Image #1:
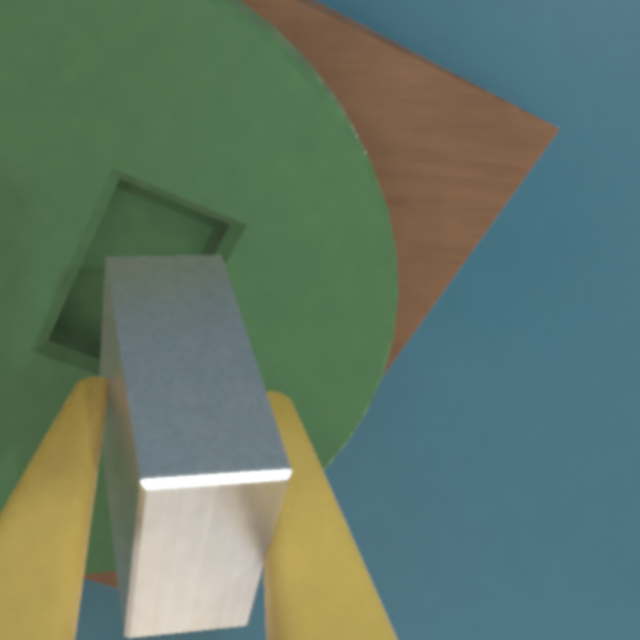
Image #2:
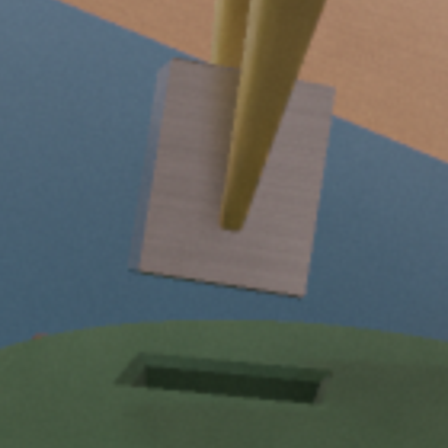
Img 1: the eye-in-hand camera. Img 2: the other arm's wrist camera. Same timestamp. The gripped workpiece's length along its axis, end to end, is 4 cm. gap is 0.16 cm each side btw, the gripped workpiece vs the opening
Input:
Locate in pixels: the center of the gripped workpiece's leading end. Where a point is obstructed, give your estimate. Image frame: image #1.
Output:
(155, 335)

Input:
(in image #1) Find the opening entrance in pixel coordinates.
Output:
(134, 290)

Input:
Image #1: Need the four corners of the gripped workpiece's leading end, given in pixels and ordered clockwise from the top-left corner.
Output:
(109, 257), (216, 255), (193, 401), (101, 406)

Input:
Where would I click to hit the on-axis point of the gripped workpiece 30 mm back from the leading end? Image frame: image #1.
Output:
(187, 495)

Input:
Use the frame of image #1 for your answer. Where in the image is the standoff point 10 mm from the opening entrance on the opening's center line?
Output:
(130, 322)

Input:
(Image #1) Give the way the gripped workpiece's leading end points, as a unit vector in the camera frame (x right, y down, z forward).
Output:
[-0.17, -0.64, 0.75]

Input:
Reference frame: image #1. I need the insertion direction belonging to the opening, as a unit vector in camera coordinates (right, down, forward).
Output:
[0.01, -0.53, 0.85]

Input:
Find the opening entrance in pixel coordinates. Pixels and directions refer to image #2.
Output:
(225, 377)

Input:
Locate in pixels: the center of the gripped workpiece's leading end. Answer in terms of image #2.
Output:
(213, 285)

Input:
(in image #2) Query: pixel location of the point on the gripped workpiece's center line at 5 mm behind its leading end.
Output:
(217, 259)

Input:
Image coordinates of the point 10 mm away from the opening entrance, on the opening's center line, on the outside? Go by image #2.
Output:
(228, 325)

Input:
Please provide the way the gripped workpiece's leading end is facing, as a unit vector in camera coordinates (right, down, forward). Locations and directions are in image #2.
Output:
[-0.15, 0.99, -0.03]

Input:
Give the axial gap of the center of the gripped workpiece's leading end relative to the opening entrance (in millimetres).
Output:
16.8 mm

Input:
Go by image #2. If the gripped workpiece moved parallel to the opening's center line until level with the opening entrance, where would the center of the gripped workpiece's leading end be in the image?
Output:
(209, 371)

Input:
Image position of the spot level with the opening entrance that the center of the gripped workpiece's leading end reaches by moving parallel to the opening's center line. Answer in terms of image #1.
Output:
(159, 280)

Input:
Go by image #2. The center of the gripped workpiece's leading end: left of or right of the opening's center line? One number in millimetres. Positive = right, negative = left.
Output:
-3.2

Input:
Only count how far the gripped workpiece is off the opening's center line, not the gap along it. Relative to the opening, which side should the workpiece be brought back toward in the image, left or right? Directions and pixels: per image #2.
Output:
Right

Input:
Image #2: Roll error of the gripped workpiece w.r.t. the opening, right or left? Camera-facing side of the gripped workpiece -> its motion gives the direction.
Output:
Right

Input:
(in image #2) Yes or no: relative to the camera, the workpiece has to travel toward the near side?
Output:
Yes

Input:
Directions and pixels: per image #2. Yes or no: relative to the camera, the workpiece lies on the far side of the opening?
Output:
Yes

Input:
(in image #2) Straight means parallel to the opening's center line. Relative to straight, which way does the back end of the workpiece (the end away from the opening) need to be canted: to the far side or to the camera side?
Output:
Camera side

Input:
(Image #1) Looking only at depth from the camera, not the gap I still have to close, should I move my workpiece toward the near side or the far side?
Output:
Toward the far side.
